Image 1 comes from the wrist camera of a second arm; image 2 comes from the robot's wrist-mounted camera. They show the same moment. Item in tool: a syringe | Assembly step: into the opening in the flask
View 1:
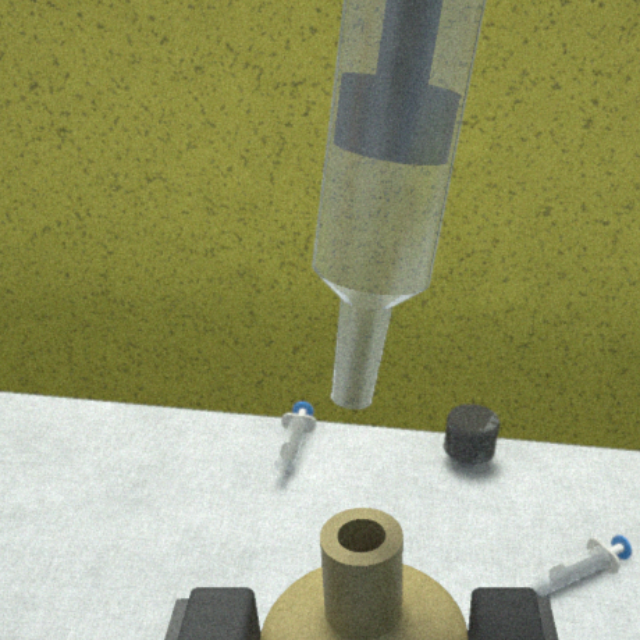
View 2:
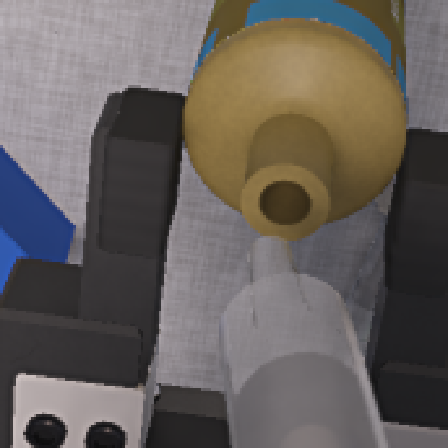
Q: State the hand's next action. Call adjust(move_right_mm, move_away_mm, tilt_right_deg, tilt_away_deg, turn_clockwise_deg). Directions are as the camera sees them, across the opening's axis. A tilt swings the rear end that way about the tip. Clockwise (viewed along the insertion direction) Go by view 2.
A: adjust(0.9, 3.8, -9, 5, 0)
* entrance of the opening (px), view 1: (361, 535)
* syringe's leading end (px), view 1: (351, 399)
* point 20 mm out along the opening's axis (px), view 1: (357, 397)
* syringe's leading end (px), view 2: (269, 254)
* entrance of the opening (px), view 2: (285, 203)
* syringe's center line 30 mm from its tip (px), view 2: (304, 425)
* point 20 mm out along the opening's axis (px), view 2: (271, 300)
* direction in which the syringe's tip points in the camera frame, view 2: [-0.17, -0.41, 0.90]
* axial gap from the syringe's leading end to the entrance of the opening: 17.3 mm
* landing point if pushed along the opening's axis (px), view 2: (281, 173)
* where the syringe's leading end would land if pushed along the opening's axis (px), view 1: (355, 514)
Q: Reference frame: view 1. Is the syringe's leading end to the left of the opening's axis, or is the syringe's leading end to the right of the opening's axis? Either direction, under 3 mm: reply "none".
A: none
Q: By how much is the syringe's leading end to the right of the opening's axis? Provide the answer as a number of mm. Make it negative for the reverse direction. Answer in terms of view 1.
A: -0.7
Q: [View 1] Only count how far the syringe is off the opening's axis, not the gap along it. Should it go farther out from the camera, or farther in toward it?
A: Farther in toward the camera, 3.8 mm.
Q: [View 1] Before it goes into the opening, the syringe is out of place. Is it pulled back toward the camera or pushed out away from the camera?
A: Pushed out
